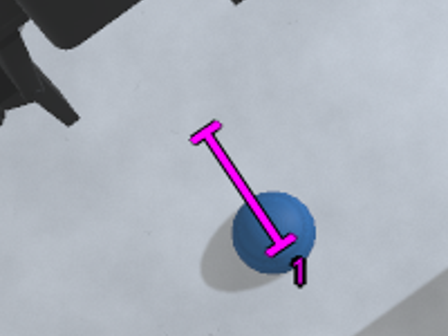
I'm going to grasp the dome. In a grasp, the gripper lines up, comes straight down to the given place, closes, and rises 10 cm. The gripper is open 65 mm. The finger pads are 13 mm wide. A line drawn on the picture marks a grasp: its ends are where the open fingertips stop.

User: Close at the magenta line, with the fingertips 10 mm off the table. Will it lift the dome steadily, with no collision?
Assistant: No.
